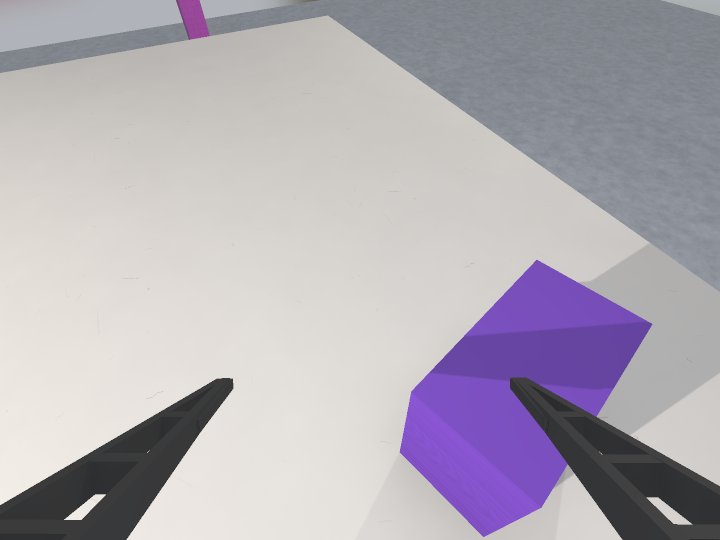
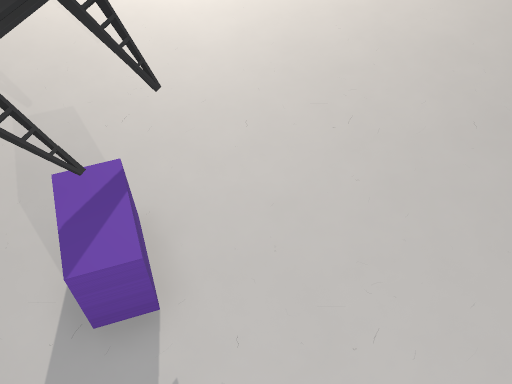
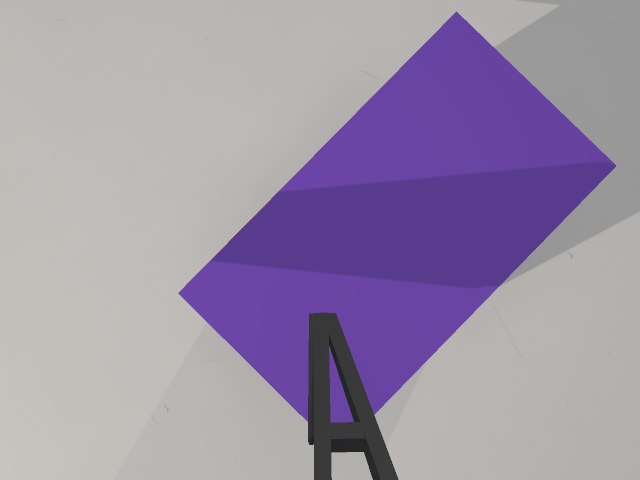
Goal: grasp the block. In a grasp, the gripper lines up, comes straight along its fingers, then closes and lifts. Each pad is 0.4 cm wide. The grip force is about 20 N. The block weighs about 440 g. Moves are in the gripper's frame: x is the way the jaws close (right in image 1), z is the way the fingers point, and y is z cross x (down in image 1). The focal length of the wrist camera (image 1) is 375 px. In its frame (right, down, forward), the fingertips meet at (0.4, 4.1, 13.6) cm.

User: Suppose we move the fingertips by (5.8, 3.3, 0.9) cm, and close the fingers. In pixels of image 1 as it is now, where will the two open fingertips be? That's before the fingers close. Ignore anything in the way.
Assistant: (390, 450) and (645, 451)

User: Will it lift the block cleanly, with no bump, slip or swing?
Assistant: No
